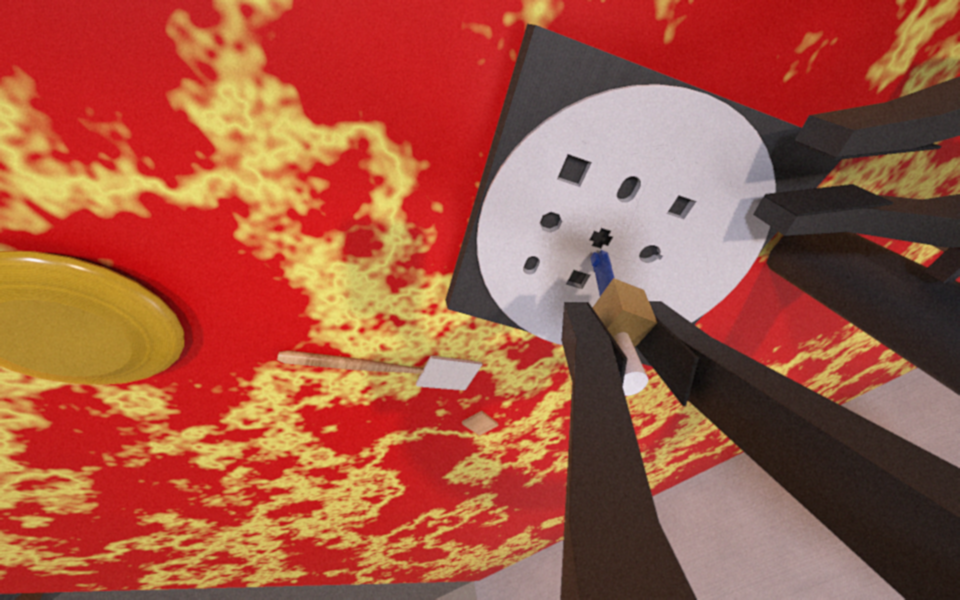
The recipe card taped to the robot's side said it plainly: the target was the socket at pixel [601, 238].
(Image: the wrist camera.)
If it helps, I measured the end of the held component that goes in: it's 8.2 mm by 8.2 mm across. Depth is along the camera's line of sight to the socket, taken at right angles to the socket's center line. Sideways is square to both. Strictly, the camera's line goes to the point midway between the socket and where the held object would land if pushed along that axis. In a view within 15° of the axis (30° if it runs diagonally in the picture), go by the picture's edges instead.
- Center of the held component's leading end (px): (599, 257)
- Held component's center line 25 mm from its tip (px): (607, 287)
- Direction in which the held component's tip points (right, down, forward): [0.15, -0.60, 0.79]
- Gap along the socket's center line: 0.0024 m
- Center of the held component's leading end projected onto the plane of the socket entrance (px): (598, 255)
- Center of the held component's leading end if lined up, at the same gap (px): (602, 240)
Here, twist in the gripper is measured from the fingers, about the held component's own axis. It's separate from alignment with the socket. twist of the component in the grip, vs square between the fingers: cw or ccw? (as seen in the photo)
cw
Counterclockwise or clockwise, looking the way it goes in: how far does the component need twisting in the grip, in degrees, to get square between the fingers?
counterclockwise, 20 degrees
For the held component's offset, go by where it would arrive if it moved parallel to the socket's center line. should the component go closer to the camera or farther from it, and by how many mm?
closer to the camera, 7.7 mm
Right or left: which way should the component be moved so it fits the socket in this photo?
right
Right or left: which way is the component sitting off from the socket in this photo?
left
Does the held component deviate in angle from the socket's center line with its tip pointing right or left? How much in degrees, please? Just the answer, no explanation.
5° right
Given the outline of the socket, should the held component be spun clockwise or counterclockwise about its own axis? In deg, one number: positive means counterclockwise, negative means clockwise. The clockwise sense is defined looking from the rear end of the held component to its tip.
2
